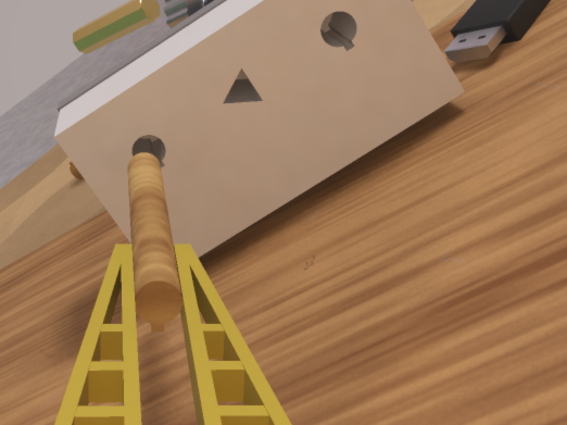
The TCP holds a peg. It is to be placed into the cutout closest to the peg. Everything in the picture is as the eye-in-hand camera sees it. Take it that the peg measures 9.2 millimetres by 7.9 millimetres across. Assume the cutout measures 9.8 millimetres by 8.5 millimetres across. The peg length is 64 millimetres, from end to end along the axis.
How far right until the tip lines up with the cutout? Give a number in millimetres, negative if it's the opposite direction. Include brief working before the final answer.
Tip at [144, 168], cutout at [148, 151]
Gap along the axis ≈ 10.0 mm
Pushed straight in, it lands at [142, 154]
Its miss has a component of 6.5 px left
Scale that way ≈ 3.98 px/mm
Offset = 6.5 / 3.98 = 1.6 mm
Answer: 1.6
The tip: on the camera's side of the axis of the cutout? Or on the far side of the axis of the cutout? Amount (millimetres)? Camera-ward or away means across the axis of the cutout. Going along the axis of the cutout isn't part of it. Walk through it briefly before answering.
Tip at [144, 168], cutout at [148, 151]
Gap along the axis ≈ 10.0 mm
Pushed straight in, it lands at [142, 154]
Its miss has a component of 2.5 px away from the camera
Scale that way ≈ 3.79 px/mm
Offset = 2.5 / 3.79 = 0.7 mm
Answer: far side, 0.7 mm
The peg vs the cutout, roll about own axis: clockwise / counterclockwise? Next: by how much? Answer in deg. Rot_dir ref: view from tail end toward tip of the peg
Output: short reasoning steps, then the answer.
Across its tip, its midline runs from [127, 168] to [160, 168]
Matched to the cutout, that would run from [130, 176] to [157, 159]
So it's rolled about 34° clockwise
Answer: clockwise, 34 degrees
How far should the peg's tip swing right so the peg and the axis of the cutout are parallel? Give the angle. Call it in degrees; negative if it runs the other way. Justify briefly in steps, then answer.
Tip at [144, 168]
50 mm back along its center line: [154, 264]
If it were straight, that would be at [154, 264]
The difference has a component of 0.0 px right
At about 5.55 px/mm, that's 0.0 / 5.55 = 0.0 mm
Its tail end leans asin(0.0 / 50) = 0° that way
Answer: 0
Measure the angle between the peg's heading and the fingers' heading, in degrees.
0 degrees
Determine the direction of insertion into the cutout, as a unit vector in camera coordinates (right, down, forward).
[-0.02, -0.21, 0.98]
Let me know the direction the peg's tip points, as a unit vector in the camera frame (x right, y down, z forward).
[-0.02, -0.21, 0.98]
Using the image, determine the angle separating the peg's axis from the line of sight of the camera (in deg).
20 degrees
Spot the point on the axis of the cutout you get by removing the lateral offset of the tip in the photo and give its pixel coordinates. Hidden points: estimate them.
[150, 164]
